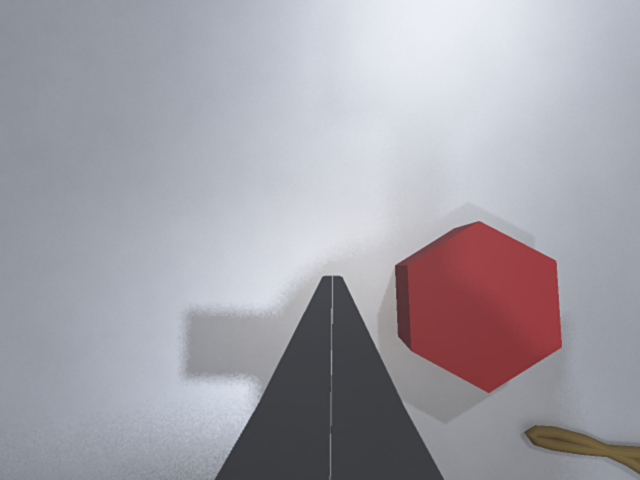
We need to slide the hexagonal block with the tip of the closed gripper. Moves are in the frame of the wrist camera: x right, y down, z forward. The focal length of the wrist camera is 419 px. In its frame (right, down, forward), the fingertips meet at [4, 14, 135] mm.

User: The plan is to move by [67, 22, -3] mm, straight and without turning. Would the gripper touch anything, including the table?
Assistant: Yes

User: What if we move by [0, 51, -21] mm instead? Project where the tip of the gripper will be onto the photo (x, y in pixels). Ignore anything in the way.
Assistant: [334, 477]

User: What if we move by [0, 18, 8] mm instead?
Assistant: [331, 332]
